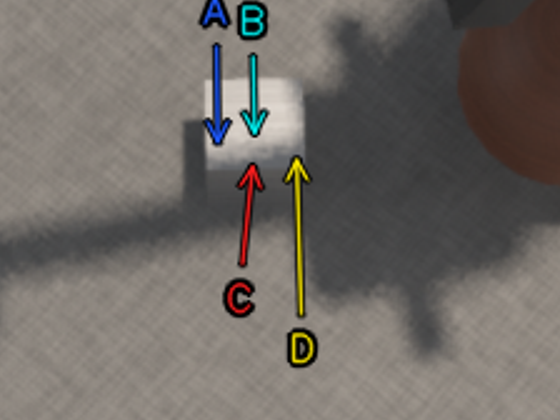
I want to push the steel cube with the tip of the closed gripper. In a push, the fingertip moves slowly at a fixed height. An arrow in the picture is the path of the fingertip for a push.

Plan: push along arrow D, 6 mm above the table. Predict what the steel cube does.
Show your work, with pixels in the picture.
The push goes from [301, 314] to [296, 160].
In the picture, it goes mostly up.
The center of mass is at [254, 142]. Projected to the push's height, it's at [254, 153].
The push's line passes right of the center of mass.
Pushing up, right of the center of mass, turns it counterclockwise.
Answer: It slides, and turns counterclockwise by about 45° (seen from above).
